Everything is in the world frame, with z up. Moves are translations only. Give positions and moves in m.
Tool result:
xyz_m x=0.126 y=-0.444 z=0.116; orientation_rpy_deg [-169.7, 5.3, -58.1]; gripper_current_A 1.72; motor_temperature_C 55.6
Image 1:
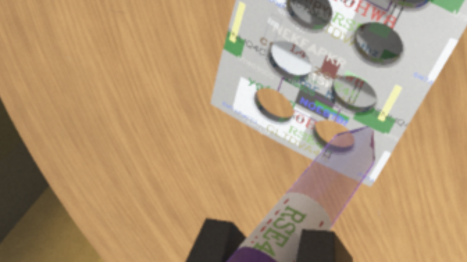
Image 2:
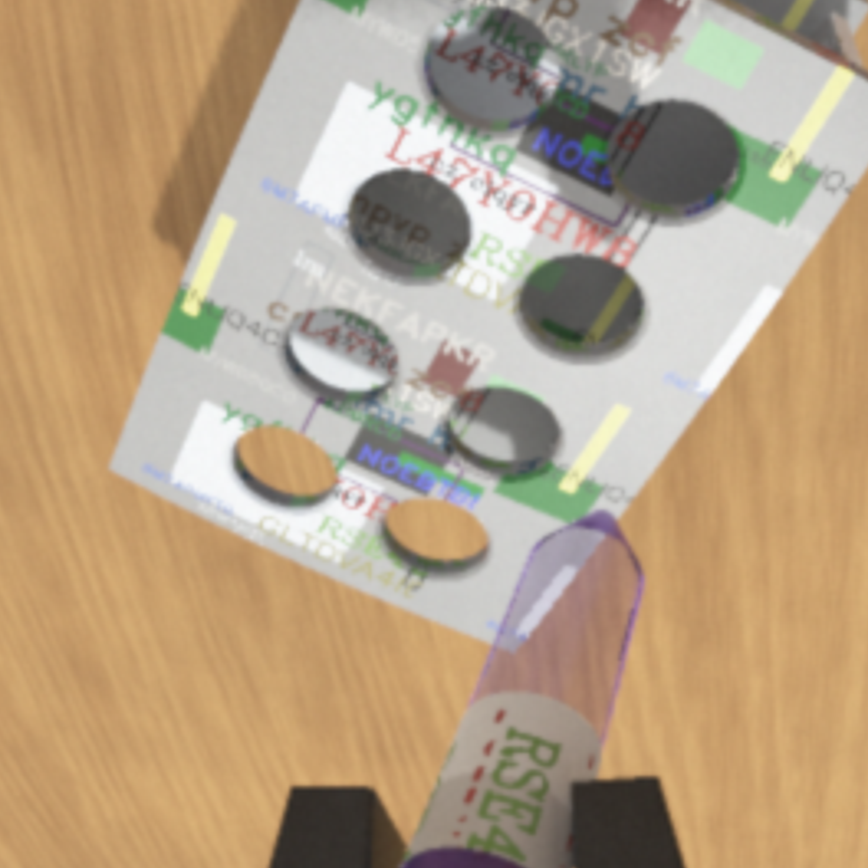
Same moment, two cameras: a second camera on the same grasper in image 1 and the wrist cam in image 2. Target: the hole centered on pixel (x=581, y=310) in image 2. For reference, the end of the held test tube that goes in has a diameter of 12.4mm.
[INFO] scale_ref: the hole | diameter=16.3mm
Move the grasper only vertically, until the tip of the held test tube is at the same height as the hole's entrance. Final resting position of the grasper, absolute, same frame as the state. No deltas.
x=0.126 y=-0.444 z=0.085

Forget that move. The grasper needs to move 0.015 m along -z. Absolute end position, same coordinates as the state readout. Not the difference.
x=0.126 y=-0.444 z=0.101
